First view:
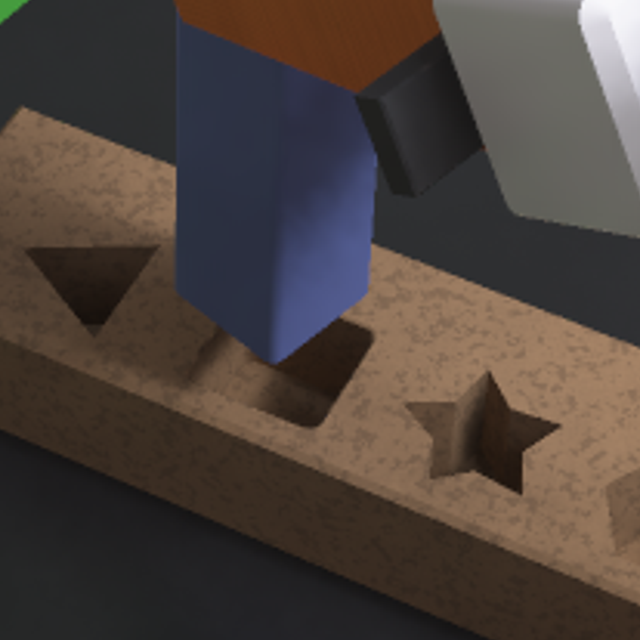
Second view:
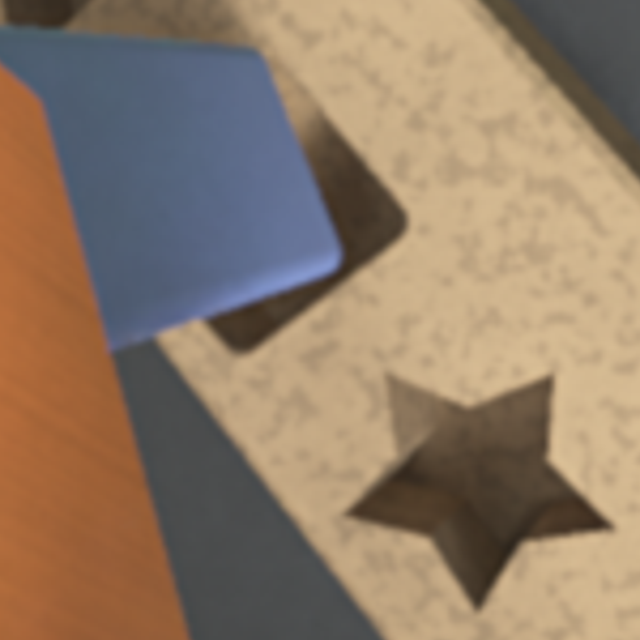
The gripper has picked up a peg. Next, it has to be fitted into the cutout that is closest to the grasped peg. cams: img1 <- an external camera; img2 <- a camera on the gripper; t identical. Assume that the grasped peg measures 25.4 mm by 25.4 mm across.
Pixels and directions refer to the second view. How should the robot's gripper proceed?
Twist the peg 18° counterclockwise, as seen from its back end. Move the peg 0.2 cm down in the image and 0.1 cm toward the camera. Then guide it straight in.
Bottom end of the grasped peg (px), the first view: (271, 288)
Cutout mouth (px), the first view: (281, 353)
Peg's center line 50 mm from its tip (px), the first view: (278, 91)
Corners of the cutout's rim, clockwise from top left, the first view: (249, 279), (378, 331), (314, 431), (183, 376)
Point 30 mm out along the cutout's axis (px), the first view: (286, 242)
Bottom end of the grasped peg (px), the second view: (190, 196)
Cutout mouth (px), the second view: (250, 206)
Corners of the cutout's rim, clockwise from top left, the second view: (101, 190), (267, 46), (415, 224), (234, 362)
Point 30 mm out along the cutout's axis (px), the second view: (159, 223)
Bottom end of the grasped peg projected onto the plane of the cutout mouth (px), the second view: (238, 188)
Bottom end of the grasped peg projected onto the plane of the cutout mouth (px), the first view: (269, 348)
